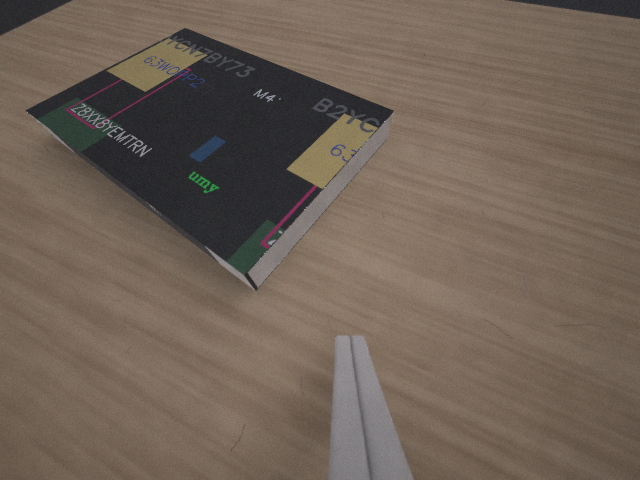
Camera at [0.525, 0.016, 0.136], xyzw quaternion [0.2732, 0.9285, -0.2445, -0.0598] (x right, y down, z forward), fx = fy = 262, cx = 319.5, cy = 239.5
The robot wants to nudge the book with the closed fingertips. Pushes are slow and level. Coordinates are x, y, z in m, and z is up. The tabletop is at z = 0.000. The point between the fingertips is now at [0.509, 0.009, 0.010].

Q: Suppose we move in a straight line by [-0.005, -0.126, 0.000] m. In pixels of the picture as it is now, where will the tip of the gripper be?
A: [243, 169]

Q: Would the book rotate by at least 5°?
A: No
